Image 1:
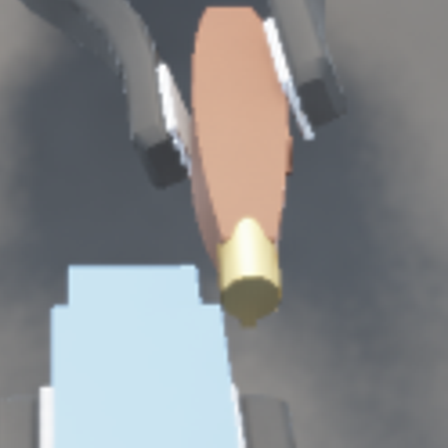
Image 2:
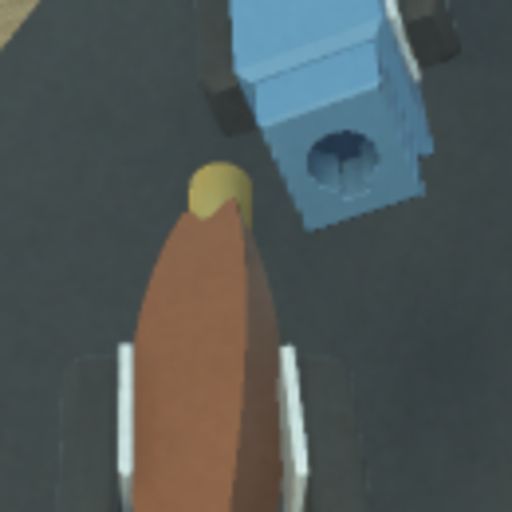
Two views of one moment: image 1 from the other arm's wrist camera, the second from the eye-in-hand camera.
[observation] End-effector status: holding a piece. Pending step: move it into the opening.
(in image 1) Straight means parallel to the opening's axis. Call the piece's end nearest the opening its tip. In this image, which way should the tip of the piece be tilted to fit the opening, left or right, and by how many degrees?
Right, 3 degrees
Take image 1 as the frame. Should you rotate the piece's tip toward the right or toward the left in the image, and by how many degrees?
Toward the right, 3°
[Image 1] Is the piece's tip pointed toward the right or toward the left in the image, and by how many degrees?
Toward the left, 3°
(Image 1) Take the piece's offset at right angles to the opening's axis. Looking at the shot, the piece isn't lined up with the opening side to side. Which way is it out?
Right
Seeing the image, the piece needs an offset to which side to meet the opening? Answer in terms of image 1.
The left
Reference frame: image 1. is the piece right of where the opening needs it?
yes
